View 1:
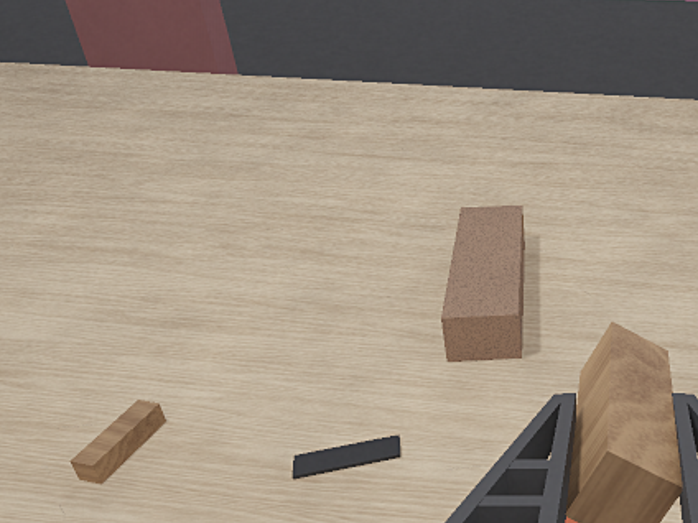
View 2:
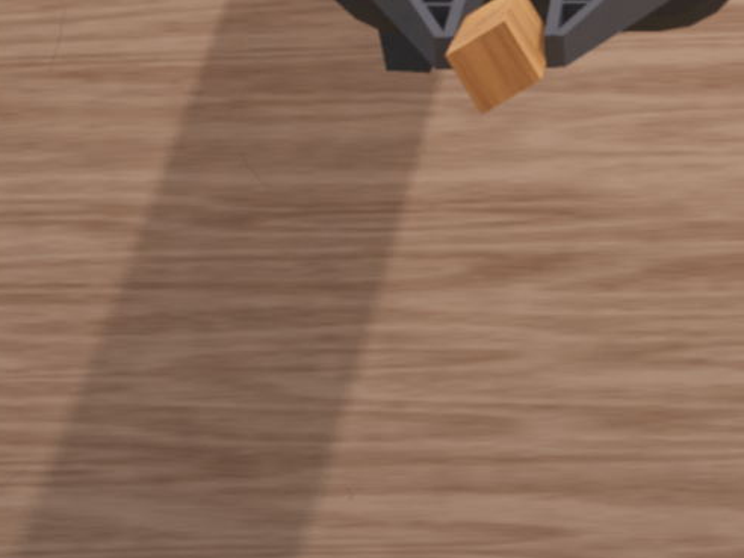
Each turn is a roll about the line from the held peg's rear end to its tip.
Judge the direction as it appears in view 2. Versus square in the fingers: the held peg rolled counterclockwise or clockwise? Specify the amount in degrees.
counterclockwise, 30°

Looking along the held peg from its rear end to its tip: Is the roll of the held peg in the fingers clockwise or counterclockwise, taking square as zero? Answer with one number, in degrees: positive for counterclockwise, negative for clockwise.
-30
